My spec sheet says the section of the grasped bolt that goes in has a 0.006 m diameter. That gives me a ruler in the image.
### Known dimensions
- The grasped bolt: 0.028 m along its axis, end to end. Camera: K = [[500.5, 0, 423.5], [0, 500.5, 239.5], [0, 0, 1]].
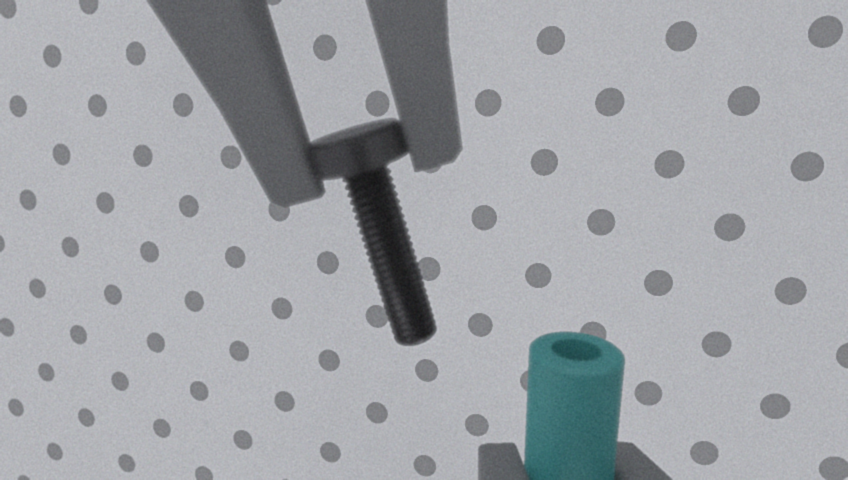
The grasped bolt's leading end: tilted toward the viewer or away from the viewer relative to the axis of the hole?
away
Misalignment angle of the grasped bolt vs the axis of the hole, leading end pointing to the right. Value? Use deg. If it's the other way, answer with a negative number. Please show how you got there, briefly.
Leading end at (416, 334)
20 mm back along its center line: (372, 193)
If it were straight, that would be at (413, 184)
The difference has a component of 36.9 px to the left
At about 8.02 px/mm, that's 36.9 / 8.02 = 4.6 mm
Its rear end leans asin(4.6 / 20) = 13° that way, so its leading end points to the right
Answer: 13
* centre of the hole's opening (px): (576, 349)
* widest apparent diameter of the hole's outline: 51 px
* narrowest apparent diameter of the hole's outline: 21 px
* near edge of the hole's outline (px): (579, 361)
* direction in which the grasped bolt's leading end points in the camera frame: [0.26, 0.91, 0.33]
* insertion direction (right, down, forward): [0.01, 0.97, 0.24]
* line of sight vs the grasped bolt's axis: 61°
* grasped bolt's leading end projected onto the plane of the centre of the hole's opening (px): (416, 348)
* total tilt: 16°
